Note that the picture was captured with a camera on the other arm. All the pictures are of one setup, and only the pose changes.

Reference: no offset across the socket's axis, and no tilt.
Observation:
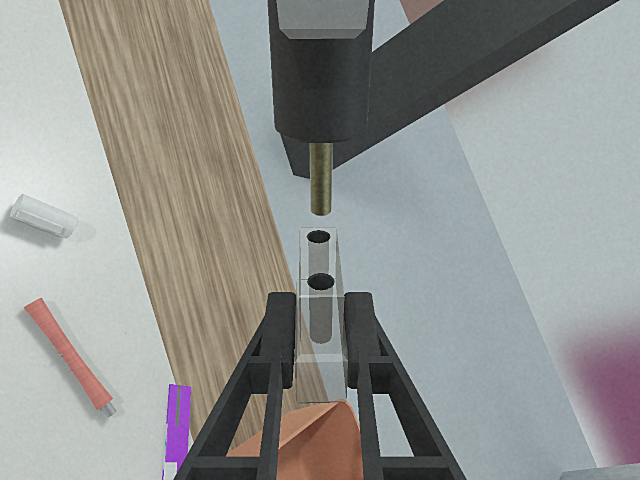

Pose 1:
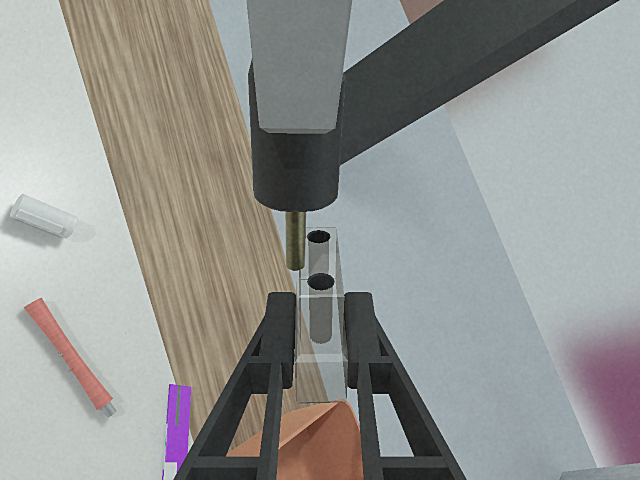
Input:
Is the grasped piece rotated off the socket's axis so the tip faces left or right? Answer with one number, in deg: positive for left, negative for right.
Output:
2

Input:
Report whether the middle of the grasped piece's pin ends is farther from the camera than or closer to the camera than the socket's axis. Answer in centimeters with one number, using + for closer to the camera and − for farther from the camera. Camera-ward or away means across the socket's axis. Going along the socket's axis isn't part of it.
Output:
-0.07

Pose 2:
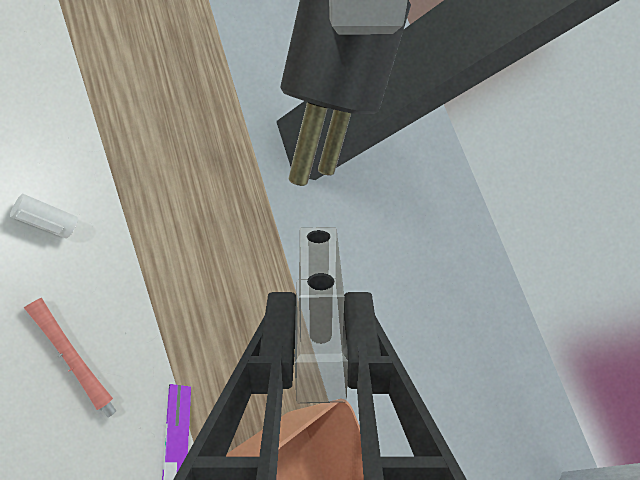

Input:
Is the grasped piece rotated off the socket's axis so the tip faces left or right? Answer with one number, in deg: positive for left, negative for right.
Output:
15

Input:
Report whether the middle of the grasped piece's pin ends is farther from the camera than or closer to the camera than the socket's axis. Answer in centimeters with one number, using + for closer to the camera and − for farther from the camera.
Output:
-0.62
